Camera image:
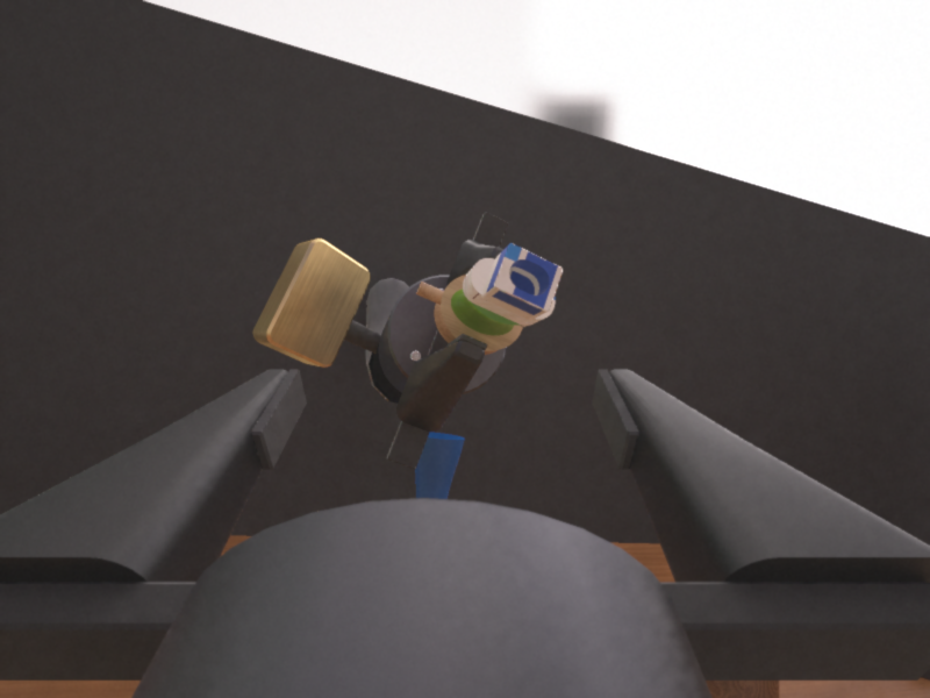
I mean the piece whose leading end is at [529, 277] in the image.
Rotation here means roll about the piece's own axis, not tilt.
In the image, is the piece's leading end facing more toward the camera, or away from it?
Toward
